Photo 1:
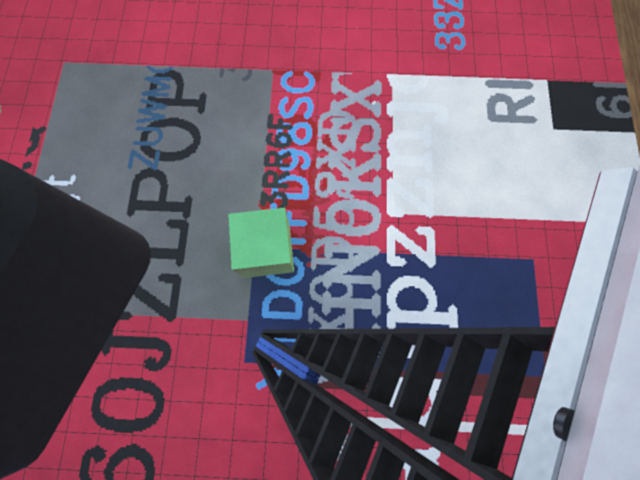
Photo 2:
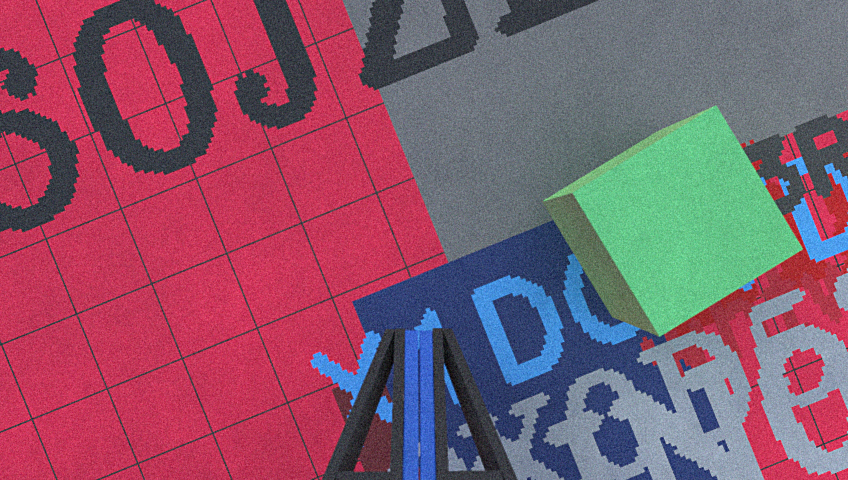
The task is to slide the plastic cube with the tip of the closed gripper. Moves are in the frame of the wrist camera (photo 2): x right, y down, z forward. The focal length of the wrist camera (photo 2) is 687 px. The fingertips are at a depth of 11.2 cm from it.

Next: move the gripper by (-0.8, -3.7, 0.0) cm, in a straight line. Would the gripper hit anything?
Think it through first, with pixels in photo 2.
Path of the gripper's tip: (418, 342) to (371, 117)
Height above the table: 1.1 cm to 1.1 cm
Nothing is in the way.
Answer: No

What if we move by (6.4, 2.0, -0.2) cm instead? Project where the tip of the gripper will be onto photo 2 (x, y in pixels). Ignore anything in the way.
(816, 466)

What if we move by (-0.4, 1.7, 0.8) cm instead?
(393, 432)

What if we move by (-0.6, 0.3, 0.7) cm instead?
(387, 356)
